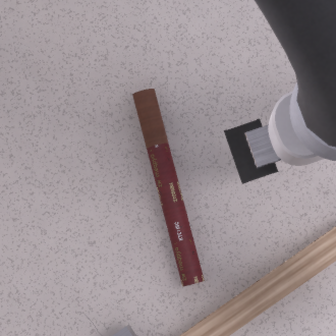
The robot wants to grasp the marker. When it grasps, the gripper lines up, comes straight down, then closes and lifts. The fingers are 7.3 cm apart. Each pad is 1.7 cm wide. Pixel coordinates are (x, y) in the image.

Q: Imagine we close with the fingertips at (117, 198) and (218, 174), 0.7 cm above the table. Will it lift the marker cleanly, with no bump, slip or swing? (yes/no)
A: yes
